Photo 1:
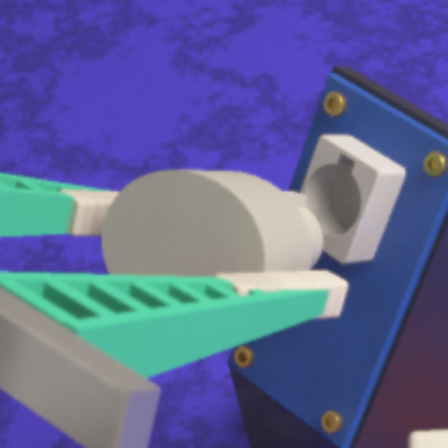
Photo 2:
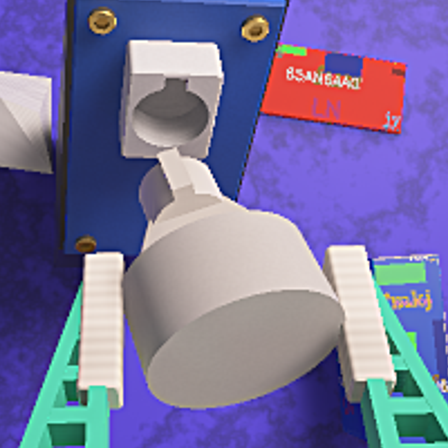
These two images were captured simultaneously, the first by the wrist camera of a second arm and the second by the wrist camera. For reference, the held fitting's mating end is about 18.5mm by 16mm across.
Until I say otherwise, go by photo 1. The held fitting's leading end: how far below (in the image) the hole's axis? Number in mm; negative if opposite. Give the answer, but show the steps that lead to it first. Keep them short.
Tip at (292, 239), hole at (332, 200)
Gap along the axis ≈ 11.0 mm
Pushed straight in, it lands at (322, 236)
Its miss has a component of 35.9 px toward the bottom of the picture
Scale that way ≈ 4.36 px/mm
Offset = 35.9 / 4.36 = 8.2 mm
So: 8.2

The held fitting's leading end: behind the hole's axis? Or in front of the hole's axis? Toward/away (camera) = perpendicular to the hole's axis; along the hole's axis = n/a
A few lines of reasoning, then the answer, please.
Photo 1: tip at (292, 239), hole at (332, 200)
Photo 2: tip at (174, 185), hole at (170, 118)
Let g be the gap along the axis, d the offset away from photo 1's camera, and s the offset downward in photo 1
s ≈ 8.2 mm
In photo 1 it looks 9.5 mm out along the axis: 0.62 g + 0.79 d - 0.02 s = 9.5
In photo 2 it looks -0.8 mm across the axis (right is positive): -0.95 d + 0.32 s = -0.8
Solving: g = 11.0 mm, d = 3.6 mm
So: Behind

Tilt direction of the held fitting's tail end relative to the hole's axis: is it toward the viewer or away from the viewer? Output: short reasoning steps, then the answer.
Tip at (292, 239)
30 mm back along its center line: (223, 245)
If it were straight, that would be at (198, 247)
The difference has a component of 23.0 px toward the viewer
At about 3.6 px/mm, that's 23.0 / 3.6 = 6.4 mm
Its tail end leans asin(6.4 / 30) = 12° that way, so its tip points away from the viewer
So: Toward

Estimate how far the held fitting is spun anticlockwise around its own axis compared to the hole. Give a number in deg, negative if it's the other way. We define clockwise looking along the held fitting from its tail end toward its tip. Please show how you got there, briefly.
Across its tip, its midline runs from (287, 277) to (297, 200)
Matched to the hole, that would run from (277, 273) to (307, 204)
So it's rolled about 16° anticlockwise
So: 16
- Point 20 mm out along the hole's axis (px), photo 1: (275, 202)
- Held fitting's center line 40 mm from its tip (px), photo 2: (236, 327)
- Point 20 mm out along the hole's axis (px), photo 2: (178, 186)
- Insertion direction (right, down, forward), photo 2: [-0.07, -0.75, 0.66]
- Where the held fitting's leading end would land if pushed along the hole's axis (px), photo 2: (170, 149)
